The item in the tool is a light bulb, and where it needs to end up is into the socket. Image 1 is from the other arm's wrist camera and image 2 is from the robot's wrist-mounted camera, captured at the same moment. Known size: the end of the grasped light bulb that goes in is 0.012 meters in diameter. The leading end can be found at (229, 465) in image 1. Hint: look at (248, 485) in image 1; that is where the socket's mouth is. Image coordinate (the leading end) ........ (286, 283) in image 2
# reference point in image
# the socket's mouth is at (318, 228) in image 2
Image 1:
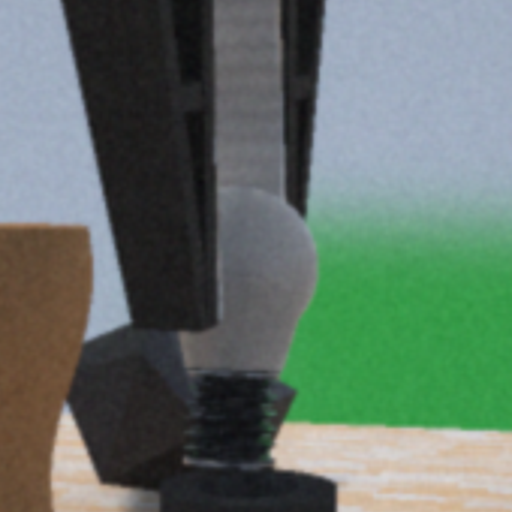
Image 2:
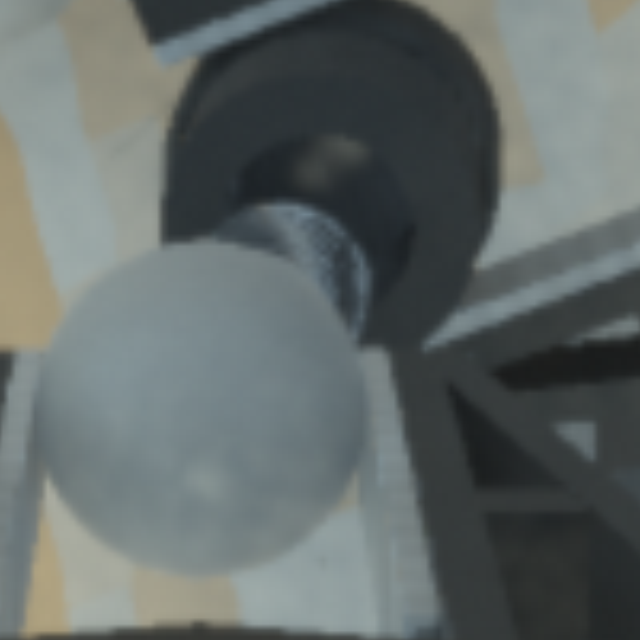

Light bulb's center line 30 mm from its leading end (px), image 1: (240, 224)
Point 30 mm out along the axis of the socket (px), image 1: (248, 238)
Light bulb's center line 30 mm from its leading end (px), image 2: (179, 440)
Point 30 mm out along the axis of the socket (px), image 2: (283, 375)
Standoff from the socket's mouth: 1.8 mm
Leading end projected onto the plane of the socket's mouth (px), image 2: (288, 275)
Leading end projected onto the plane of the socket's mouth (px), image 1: (229, 480)
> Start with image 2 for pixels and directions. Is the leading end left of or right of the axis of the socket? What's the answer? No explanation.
Left
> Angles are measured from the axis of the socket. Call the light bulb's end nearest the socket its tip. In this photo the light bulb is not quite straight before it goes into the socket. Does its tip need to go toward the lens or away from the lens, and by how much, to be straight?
Away from the lens, 2°
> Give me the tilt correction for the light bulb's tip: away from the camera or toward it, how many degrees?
Away from the camera, 2°
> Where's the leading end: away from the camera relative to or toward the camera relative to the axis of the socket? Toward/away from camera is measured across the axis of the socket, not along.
Away
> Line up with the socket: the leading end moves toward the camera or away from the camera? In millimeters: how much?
Toward, 3.7 mm
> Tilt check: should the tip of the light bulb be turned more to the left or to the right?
left
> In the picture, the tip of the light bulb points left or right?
right
